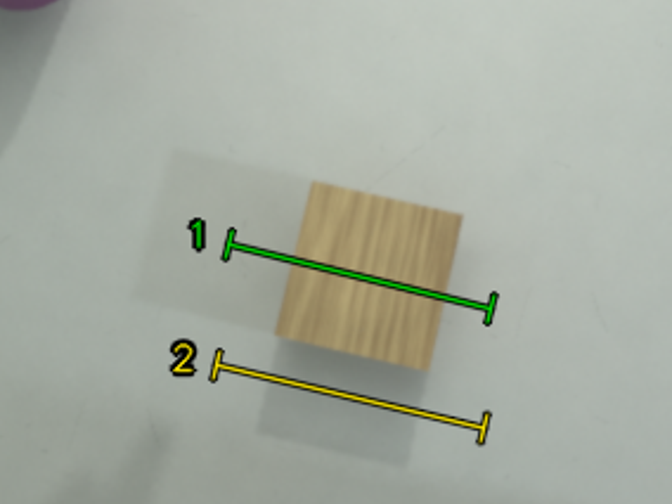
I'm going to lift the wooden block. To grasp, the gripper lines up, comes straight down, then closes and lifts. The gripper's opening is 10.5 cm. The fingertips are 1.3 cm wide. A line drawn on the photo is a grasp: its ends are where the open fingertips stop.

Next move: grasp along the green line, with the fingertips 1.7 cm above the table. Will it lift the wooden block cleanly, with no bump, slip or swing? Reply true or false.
true
